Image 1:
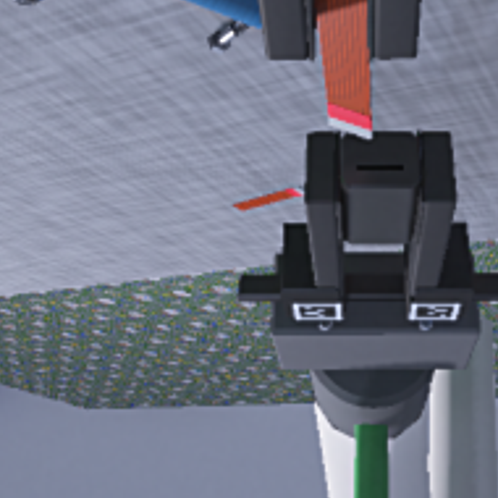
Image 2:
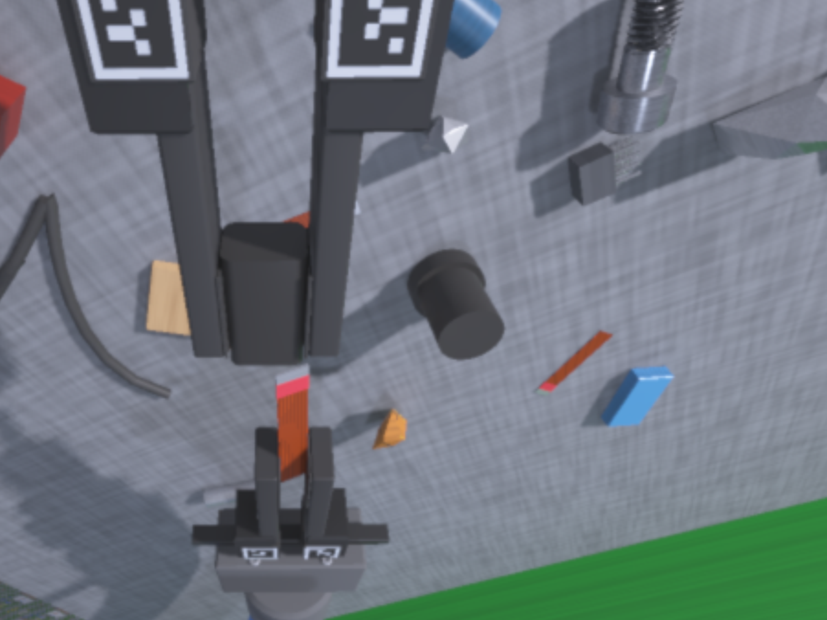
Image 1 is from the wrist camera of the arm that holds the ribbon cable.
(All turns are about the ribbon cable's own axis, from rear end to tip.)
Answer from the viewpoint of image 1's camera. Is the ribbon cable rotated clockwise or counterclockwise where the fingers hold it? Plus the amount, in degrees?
Clockwise, 23 deg
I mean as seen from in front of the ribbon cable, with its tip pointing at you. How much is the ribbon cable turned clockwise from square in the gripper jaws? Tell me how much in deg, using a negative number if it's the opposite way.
-23
